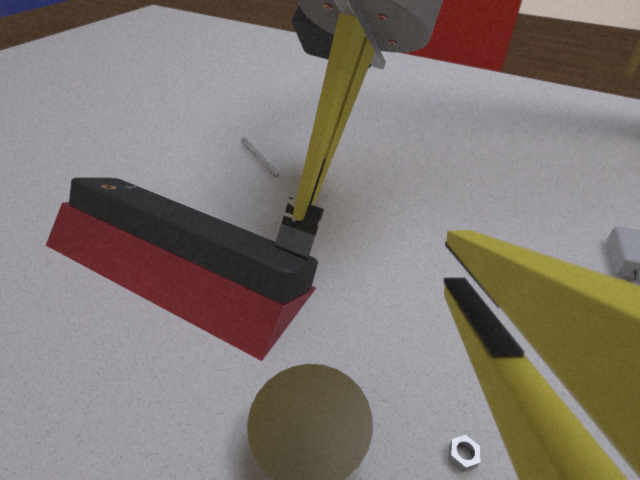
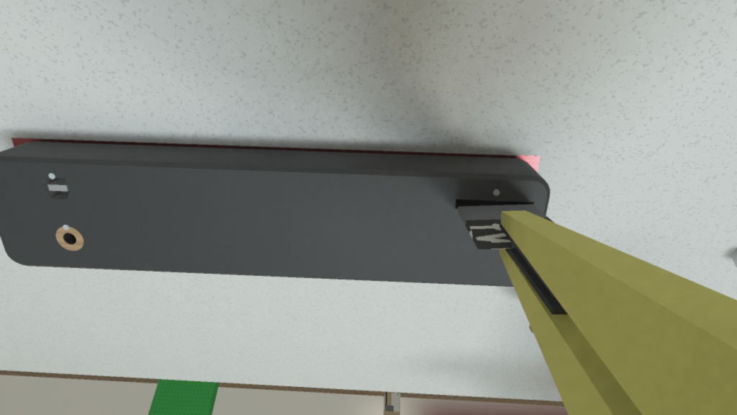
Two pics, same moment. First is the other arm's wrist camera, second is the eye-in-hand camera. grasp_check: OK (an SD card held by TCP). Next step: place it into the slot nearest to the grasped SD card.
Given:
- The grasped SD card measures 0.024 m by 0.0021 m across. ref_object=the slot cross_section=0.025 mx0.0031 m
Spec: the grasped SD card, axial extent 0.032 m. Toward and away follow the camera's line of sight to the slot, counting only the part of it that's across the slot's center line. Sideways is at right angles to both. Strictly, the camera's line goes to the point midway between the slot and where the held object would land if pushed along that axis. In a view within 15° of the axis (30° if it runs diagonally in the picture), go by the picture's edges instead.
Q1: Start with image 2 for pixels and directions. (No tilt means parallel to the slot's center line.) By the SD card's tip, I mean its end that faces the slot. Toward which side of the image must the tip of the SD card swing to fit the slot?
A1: Right
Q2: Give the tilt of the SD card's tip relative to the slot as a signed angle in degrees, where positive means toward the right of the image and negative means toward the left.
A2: -4°
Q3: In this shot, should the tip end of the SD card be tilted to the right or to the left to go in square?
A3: It should be tilted to the right.
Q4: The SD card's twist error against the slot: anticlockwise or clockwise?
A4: The twist error is anticlockwise.
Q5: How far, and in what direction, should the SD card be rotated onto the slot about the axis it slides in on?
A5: 4 degrees clockwise
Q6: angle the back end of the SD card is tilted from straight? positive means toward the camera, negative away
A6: +5°
